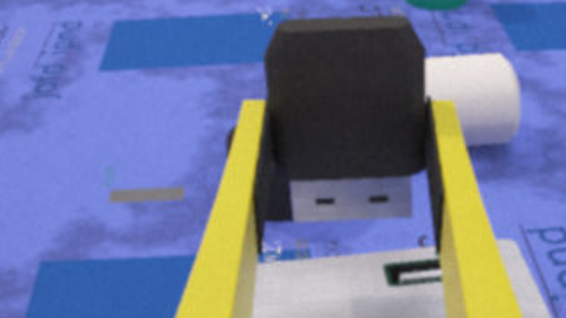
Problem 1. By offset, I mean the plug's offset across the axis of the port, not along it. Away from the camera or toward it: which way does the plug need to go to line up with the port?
away
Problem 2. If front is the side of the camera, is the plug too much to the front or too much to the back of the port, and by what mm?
Too much to the front, 3 mm.
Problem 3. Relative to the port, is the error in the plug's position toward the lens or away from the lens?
Toward the lens
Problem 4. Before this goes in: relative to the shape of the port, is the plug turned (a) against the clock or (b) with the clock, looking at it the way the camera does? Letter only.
b
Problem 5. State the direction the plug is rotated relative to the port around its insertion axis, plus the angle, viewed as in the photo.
clockwise, 8°
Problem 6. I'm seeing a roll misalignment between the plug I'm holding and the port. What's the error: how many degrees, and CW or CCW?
8° CW
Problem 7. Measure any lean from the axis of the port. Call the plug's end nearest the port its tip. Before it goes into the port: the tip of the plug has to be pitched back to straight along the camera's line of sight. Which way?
Away from the lens
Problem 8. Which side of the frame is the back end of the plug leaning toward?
Left
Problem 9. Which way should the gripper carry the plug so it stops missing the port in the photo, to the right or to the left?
It should carry it to the right.
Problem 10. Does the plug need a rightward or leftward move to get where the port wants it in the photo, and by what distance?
Rightward, 21 mm
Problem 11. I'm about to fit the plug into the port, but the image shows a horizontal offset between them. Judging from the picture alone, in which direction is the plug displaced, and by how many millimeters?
Left, 21 mm.
